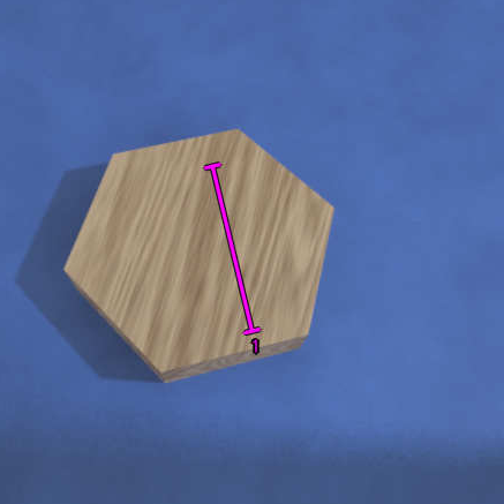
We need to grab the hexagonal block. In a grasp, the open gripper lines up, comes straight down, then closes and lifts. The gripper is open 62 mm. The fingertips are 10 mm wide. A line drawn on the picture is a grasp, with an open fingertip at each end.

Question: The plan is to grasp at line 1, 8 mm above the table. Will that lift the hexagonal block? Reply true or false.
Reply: false
